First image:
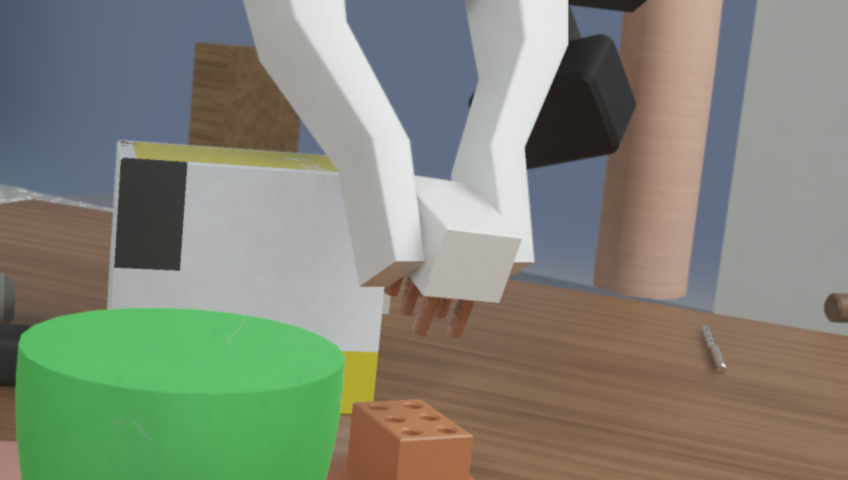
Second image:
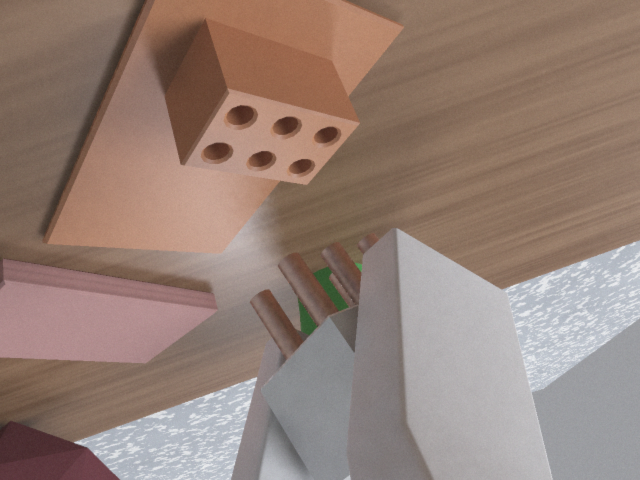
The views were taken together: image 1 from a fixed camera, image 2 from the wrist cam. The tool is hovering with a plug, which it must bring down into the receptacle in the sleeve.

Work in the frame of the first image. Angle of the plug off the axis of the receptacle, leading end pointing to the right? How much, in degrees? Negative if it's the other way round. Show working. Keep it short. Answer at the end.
Leading end at (421, 313)
20 mm back along its center line: (451, 226)
If it were straight, that would be at (431, 217)
The difference has a component of 20.5 px to the right
At about 4.97 px/mm, that's 20.5 / 4.97 = 4.1 mm
Its tail end leans asin(4.1 / 20) = 12° that way, so its leading end points to the left
Answer: -12
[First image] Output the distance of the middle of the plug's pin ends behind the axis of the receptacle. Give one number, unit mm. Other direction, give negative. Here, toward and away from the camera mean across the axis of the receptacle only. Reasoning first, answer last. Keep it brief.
The first image: leading end at (421, 313), receptacle at (411, 417)
The second image: leading end at (315, 267), receptacle at (273, 145)
Let g be the gap along the axis, d the offset away from the first image's camera, and s the offset to the right in the first image
s ≈ -0.1 mm
In the first image it looks 21.4 mm out along the axis: 0.95 g + 0.3 d = 21.4
In the second image it looks 17.7 mm out along the axis: 0.78 g - 0.58 d - 0.21 s = 17.7
Solving: g = 22.6 mm, d = -0.1 mm
Answer: -0.1
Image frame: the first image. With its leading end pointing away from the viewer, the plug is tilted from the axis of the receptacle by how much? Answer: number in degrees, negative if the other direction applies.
+12
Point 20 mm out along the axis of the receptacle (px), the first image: (421, 324)
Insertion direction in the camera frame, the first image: [-0.10, 0.98, 0.16]
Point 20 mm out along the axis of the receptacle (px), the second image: (310, 251)
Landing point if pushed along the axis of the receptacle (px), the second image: (273, 146)
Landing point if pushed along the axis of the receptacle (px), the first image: (411, 418)
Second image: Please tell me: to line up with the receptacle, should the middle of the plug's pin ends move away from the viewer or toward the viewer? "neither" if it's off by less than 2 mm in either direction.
neither
